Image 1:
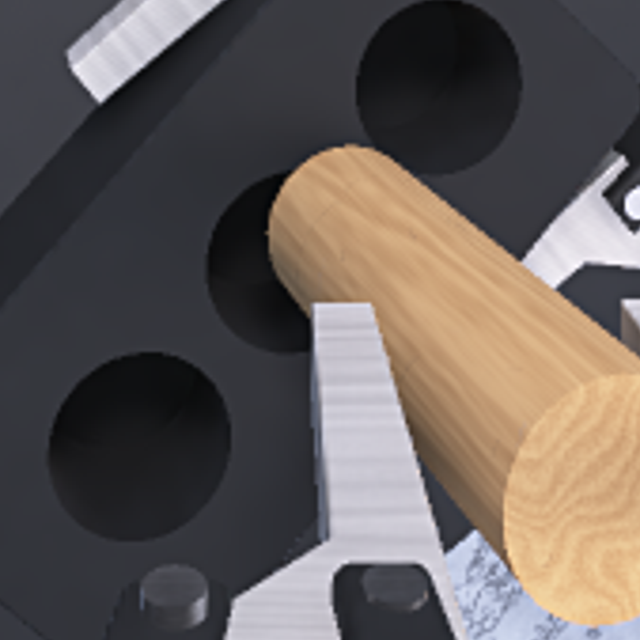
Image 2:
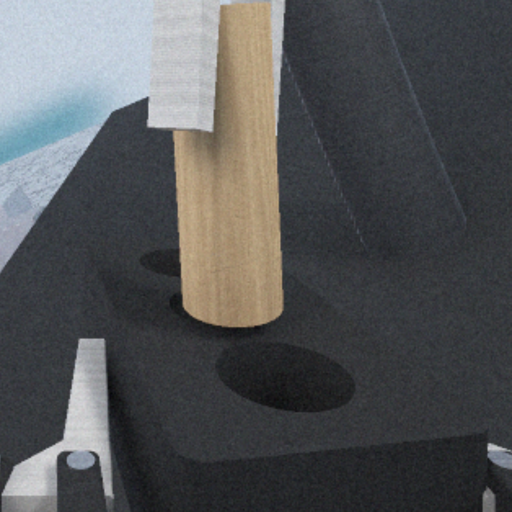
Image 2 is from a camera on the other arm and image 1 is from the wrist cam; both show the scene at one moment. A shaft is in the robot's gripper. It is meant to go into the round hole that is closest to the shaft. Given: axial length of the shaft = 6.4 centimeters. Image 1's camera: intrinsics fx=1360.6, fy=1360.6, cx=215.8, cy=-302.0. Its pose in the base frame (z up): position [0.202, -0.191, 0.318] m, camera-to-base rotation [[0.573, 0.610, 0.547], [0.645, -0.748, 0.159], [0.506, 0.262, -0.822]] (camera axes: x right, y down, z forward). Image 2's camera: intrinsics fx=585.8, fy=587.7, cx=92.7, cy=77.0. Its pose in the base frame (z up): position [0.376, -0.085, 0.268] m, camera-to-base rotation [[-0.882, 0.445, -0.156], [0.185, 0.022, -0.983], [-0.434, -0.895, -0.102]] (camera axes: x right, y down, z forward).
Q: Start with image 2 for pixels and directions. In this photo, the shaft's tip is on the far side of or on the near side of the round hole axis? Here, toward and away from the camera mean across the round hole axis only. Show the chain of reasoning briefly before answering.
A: Image 2: leading end at [232, 303], round hole at [221, 305]
Image 1: leading end at [345, 227], round hole at [294, 261]
Let g be the gap along the axis, d the offset away from image 2's camera, and s the offset to the right in image 2
s ≈ 2.3 mm
In image 2 it looks 0.7 mm out along the axis: 0.93 g + 0.37 d = 0.7
In image 1 it looks 7.8 mm across the axis (right is positive): -0.99 d + 0.16 s = 7.8
Solving: g = 3.7 mm, d = -7.5 mm
Final answer: Near side
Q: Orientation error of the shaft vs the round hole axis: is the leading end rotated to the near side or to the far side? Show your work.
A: If it were straight, the shaft would be seen about 68° from end-on
It's seen about 65° from end-on
Its back end leans 68 - 65 = 3° to the near side, so its leading end points to the far side
Final answer: Far side
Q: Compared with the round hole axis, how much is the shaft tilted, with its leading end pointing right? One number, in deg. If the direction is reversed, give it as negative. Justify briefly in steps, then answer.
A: Leading end at [232, 303]
50 mm back along its center line: [220, 73]
If it were straight, that would be at [234, 72]
The difference has a component of 13.0 px left
At about 4.8 px/mm, that's 13.0 / 4.8 = 2.7 mm
Its back end leans asin(2.7 / 50) = 3° that way, so its leading end points right
Final answer: 3
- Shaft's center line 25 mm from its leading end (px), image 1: [425, 308]
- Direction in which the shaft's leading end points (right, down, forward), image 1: [-0.27, 0.01, 0.96]
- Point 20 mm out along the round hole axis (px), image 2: [222, 218]
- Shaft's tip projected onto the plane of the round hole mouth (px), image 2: [231, 320]
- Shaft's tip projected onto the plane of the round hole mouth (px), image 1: [336, 218]
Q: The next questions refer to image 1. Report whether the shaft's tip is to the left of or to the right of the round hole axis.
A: Right
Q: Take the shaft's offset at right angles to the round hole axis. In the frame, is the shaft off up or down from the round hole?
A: up
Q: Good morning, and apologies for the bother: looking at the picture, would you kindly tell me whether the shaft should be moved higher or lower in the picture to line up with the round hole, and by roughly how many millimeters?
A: Lower, by 5.3 mm
